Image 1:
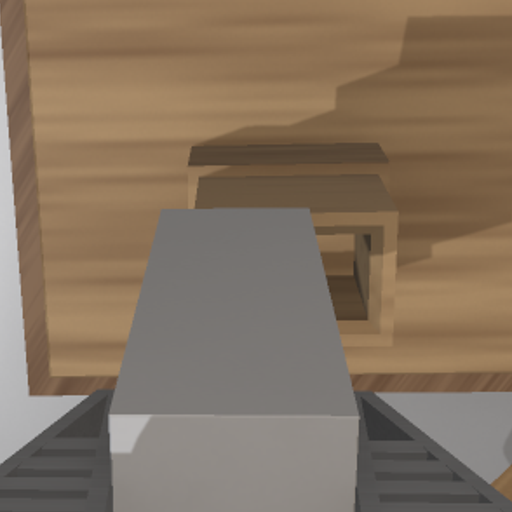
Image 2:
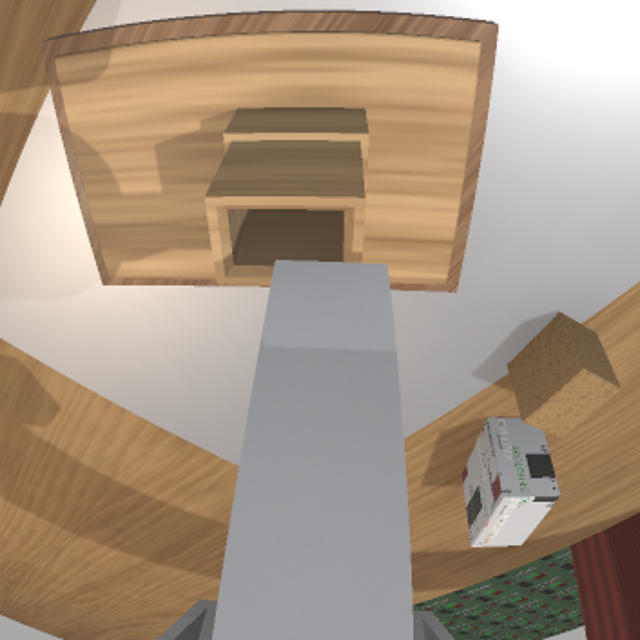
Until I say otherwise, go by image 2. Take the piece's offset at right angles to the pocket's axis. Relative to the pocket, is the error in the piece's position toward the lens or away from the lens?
Away from the lens
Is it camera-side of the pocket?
No.
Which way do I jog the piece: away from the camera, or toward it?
toward
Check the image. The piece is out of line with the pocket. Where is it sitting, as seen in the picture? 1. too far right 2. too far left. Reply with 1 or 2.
1
